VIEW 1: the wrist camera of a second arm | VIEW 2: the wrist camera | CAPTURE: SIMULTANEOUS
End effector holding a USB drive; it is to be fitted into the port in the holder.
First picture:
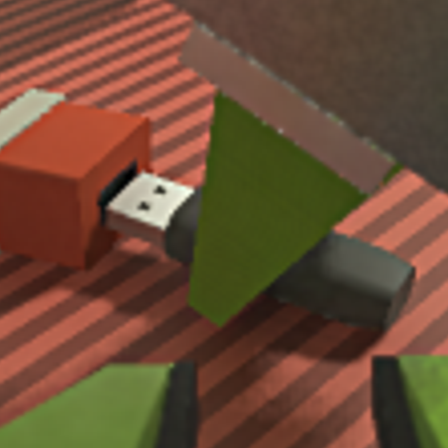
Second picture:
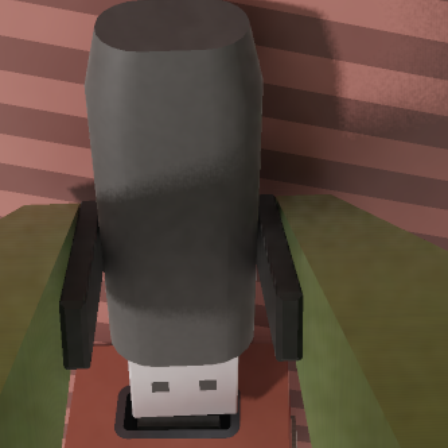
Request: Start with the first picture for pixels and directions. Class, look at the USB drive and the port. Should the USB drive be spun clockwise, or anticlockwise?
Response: clockwise

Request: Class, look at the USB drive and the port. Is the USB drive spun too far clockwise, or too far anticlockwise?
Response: anticlockwise

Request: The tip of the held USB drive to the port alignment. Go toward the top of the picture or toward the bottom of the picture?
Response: up

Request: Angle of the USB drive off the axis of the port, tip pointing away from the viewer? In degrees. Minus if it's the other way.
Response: 1

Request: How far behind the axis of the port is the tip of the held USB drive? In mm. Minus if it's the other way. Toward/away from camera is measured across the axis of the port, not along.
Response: -0.6

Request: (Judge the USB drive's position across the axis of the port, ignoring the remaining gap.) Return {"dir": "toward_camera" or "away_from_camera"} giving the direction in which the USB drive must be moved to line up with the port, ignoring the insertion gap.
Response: {"dir": "away_from_camera"}

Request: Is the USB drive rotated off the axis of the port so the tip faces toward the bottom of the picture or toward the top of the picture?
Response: up

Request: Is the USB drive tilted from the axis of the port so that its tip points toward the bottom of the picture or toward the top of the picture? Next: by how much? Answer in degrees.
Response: 7 degrees up

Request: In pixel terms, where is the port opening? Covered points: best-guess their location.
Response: (118, 192)

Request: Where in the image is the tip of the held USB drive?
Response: (124, 199)

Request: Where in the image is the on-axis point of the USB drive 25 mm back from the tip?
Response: (252, 245)

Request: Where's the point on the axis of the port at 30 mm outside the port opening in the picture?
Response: (279, 228)

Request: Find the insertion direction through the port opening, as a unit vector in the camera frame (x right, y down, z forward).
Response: [-0.94, -0.23, 0.26]

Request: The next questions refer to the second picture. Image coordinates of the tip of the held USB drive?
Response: (184, 400)

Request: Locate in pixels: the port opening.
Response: (177, 410)

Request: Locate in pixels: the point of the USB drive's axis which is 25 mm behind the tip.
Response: (179, 248)

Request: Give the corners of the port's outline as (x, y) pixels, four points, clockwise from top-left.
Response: (127, 392), (231, 391), (230, 429), (122, 430)

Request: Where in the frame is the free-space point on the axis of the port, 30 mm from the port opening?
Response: (143, 246)

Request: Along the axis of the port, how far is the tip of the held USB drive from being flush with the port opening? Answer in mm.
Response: 1.7 mm

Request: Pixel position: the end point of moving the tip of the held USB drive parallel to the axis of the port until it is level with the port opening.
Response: (186, 407)

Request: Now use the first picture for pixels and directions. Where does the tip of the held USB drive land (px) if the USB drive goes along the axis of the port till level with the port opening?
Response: (116, 197)

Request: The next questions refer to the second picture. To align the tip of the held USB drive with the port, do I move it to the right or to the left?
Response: left

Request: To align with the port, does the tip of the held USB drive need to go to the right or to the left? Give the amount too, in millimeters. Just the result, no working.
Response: 1.0 mm left
